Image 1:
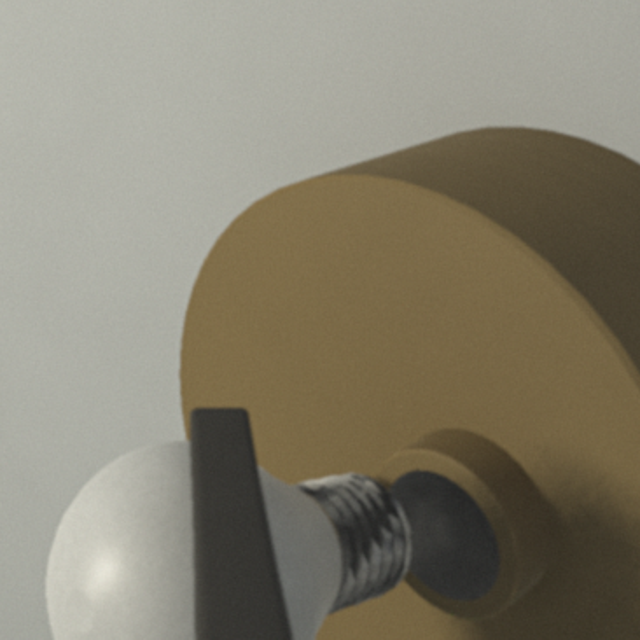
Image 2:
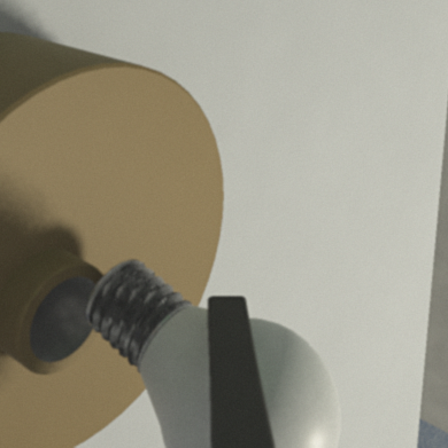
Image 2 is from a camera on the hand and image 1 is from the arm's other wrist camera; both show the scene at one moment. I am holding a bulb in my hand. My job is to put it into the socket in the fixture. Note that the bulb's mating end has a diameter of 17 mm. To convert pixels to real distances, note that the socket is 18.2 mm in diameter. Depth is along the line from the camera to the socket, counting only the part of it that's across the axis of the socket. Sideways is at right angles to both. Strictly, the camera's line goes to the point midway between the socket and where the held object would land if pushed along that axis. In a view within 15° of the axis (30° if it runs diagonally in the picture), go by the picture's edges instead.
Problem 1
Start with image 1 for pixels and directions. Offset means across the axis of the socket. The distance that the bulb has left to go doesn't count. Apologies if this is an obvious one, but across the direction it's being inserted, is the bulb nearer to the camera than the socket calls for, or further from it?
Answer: further
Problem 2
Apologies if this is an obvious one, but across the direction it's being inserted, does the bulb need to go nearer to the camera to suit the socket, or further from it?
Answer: nearer
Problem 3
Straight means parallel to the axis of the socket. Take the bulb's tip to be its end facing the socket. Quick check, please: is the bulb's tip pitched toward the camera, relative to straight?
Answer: No
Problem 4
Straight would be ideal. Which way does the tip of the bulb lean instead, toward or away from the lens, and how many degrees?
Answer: Away from the lens, 12°
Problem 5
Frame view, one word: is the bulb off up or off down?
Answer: up
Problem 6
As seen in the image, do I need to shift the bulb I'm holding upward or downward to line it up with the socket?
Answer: downward
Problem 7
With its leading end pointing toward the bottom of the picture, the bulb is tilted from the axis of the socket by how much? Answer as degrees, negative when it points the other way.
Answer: 10
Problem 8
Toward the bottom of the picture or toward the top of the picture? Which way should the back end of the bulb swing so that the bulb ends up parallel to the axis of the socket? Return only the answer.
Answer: down
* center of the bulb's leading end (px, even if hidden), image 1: (365, 532)
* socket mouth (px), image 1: (440, 534)
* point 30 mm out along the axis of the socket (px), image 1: (296, 638)
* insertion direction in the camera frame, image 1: [0.74, -0.16, 0.65]
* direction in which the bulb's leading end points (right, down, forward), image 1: [0.72, 0.10, 0.69]
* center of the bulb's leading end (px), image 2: (113, 290)
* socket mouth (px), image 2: (66, 319)
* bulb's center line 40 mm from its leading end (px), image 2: (262, 422)
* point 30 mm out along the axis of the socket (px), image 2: (174, 388)
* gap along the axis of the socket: 3 mm
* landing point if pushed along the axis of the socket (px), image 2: (102, 284)
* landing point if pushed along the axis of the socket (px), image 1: (379, 523)
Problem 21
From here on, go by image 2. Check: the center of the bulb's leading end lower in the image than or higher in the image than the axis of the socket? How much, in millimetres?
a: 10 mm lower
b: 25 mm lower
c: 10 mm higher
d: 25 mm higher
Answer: c
